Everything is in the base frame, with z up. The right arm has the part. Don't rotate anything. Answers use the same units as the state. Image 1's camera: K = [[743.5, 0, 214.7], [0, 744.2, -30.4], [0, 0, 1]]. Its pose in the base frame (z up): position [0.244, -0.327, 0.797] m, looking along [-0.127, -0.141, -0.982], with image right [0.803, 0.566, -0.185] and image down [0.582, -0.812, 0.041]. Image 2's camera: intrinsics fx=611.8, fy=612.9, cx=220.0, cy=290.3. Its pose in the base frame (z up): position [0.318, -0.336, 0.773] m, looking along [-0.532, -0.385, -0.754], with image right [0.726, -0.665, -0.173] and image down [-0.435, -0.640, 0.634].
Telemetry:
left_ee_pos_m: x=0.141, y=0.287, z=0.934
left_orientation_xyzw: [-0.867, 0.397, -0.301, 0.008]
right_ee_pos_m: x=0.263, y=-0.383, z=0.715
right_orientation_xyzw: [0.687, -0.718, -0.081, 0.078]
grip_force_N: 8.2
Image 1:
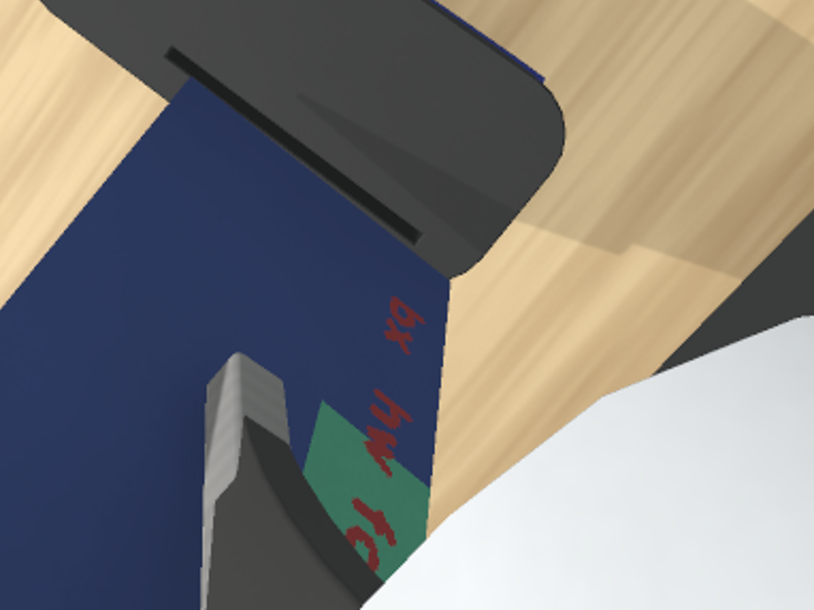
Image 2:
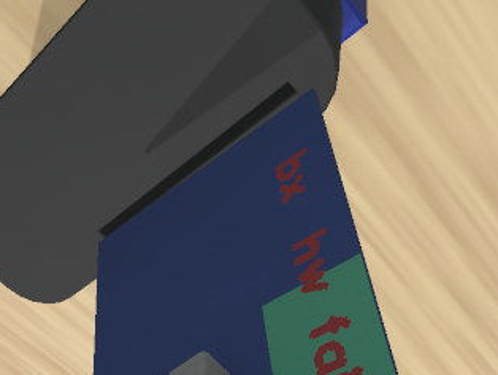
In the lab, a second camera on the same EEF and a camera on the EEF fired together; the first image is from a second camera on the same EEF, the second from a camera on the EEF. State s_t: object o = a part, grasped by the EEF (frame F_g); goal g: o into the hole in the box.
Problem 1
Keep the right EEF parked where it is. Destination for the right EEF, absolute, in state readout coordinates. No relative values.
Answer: x=0.263, y=-0.383, z=0.715
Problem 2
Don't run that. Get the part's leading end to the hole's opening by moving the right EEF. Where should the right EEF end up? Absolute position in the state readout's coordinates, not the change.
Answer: x=0.257, y=-0.384, z=0.705
